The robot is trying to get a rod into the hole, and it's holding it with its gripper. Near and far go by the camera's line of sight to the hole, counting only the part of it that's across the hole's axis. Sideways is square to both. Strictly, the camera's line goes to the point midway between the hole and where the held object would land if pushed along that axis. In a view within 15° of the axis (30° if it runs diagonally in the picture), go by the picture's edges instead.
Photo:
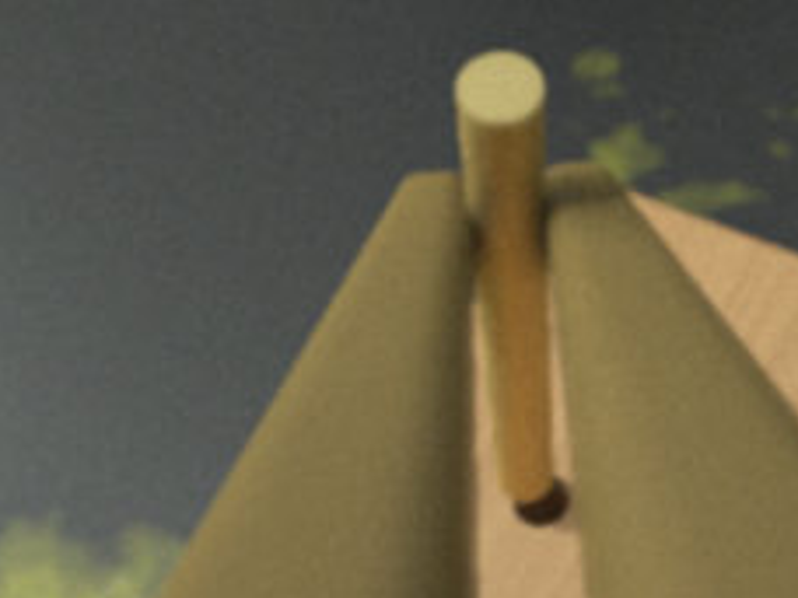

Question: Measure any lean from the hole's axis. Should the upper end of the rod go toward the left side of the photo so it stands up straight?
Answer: Yes

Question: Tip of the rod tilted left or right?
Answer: Left

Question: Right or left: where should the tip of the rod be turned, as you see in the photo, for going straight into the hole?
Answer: right
